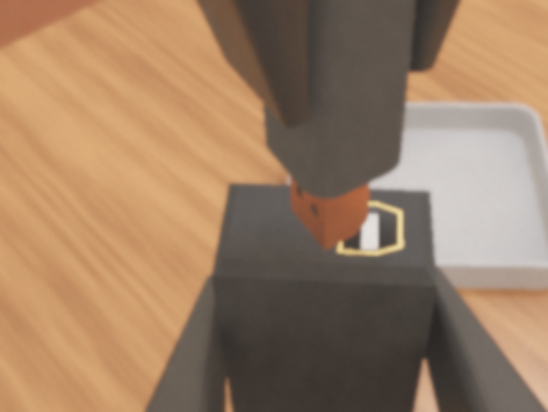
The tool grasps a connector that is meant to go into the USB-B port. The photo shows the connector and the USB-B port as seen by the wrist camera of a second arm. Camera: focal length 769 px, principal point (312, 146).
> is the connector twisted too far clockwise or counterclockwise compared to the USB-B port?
counterclockwise
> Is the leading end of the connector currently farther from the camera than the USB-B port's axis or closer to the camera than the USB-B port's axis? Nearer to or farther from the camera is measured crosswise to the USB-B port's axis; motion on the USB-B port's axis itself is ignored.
Closer
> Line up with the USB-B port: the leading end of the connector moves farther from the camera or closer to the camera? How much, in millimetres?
Farther, 6 mm
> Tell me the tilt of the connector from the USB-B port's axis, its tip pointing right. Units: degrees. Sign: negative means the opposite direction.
1
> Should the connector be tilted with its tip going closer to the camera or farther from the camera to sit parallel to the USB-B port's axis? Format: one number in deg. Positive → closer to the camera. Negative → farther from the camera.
0
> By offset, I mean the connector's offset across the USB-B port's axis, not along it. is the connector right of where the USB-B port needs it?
no
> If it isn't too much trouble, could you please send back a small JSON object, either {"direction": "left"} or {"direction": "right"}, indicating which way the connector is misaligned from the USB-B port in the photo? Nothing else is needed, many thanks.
{"direction": "left"}
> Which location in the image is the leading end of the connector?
(331, 219)
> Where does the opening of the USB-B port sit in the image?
(370, 227)
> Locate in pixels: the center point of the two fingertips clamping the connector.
(328, 68)
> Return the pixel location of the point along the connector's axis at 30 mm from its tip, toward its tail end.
(332, 23)
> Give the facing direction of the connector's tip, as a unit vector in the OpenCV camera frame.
[0.01, 0.72, 0.69]
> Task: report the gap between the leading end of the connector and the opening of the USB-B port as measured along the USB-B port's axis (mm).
8 mm
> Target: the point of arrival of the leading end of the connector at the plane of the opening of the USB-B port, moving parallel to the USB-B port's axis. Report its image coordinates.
(331, 259)
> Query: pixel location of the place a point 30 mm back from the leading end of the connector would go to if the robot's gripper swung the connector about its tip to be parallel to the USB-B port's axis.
(336, 24)
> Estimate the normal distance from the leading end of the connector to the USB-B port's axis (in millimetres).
8 mm
